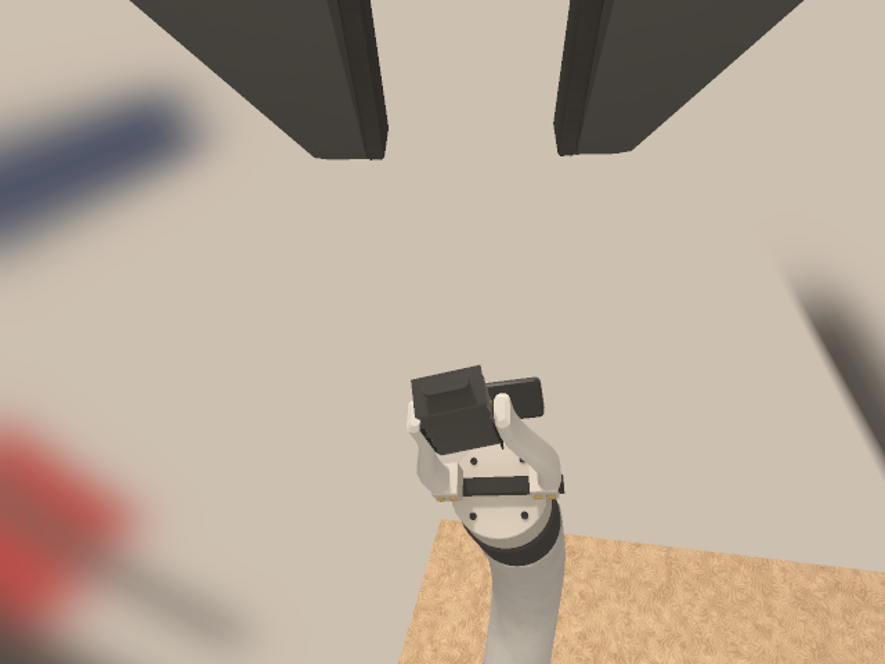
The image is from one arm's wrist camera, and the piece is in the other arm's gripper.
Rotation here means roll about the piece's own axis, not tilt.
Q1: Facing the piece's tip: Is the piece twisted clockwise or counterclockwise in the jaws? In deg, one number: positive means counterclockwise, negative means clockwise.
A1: 10
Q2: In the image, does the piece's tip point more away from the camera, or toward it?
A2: Toward
